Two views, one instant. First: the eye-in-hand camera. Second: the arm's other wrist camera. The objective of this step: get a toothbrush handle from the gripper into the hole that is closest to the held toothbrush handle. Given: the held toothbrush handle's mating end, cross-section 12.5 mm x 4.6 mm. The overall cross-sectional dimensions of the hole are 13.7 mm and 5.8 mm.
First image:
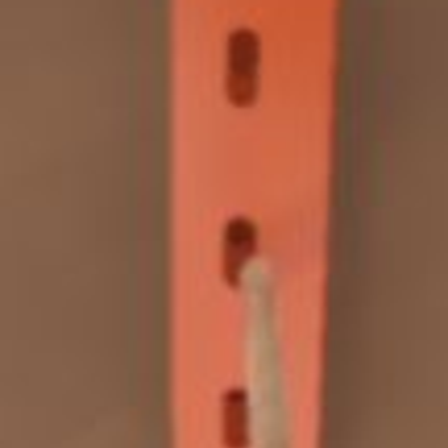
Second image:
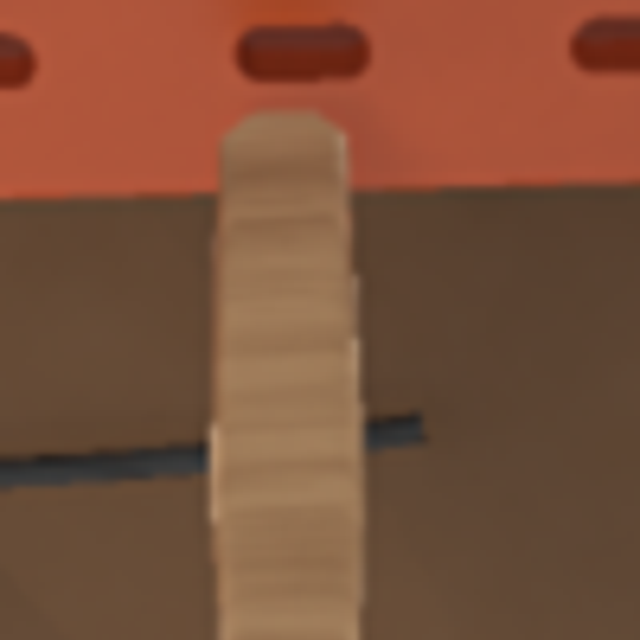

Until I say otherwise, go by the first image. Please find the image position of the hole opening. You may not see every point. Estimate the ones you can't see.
[239, 253]
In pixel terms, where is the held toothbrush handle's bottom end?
[256, 282]
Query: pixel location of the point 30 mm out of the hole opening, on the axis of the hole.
[236, 329]
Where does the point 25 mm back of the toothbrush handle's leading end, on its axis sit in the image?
[262, 348]
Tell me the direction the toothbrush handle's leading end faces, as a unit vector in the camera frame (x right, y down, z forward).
[-0.06, -0.30, 0.95]
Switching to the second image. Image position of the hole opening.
[302, 53]
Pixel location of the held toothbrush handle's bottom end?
[281, 125]
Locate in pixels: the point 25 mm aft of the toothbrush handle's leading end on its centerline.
[284, 283]
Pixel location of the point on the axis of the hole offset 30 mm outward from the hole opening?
[303, 226]
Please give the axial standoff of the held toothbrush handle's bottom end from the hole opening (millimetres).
8
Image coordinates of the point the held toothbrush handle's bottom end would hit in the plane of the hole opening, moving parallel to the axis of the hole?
[282, 84]
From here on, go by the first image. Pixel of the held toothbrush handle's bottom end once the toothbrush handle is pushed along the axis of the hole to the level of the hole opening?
[256, 265]
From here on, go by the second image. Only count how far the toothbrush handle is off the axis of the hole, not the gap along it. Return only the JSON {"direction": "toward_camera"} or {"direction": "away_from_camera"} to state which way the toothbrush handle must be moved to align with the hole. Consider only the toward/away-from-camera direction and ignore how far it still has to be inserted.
{"direction": "toward_camera"}
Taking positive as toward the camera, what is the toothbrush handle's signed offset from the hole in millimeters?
-3 mm
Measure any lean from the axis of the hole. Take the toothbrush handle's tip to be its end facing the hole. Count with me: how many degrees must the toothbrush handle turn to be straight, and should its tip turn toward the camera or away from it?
2.1 degrees, away from the camera.
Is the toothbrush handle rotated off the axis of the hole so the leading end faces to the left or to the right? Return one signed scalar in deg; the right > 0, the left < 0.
-0.8
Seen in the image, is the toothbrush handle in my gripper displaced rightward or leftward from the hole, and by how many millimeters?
Leftward, 2 mm
